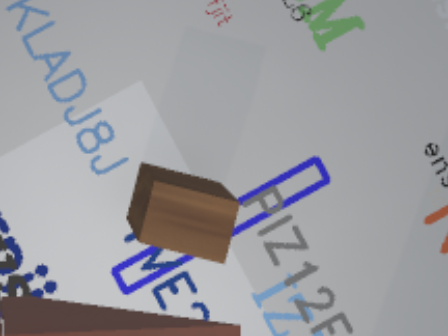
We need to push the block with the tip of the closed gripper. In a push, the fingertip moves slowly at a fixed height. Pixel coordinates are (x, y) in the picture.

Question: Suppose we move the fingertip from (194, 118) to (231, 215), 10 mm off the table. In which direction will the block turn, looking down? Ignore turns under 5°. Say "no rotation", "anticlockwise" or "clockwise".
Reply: clockwise
